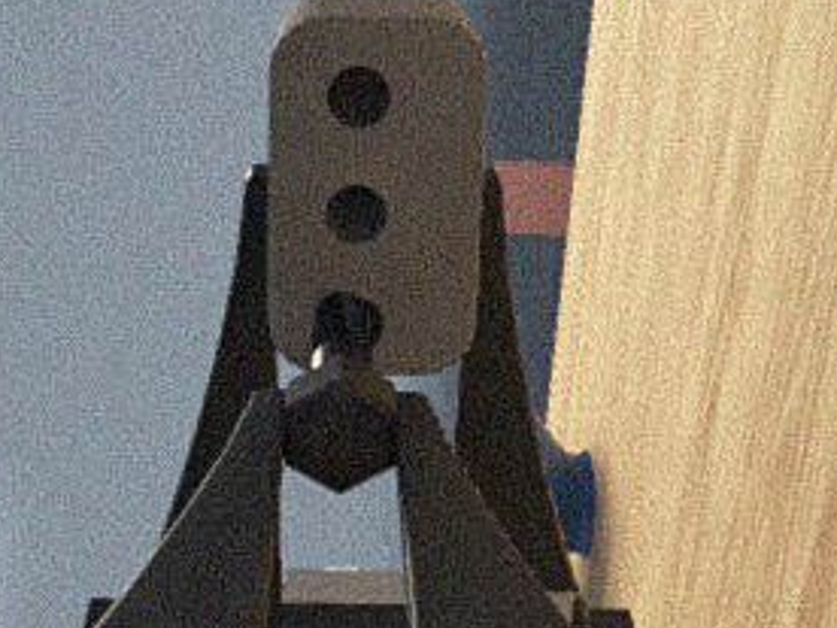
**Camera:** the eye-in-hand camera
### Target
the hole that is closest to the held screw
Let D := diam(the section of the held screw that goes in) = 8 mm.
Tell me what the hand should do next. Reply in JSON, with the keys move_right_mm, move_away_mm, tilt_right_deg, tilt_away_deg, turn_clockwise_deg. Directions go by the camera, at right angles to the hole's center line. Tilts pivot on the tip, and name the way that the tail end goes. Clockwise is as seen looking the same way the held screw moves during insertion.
{"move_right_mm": 1.7, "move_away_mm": 1.5, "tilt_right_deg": 0, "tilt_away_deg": 2, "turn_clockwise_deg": 0}
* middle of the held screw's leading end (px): [342, 315]
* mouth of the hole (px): [353, 325]
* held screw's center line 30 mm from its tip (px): [340, 404]
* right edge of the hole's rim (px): [384, 325]
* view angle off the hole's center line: 23°
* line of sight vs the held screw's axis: 20°
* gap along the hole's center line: 0 mm
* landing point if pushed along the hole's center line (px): [342, 315]
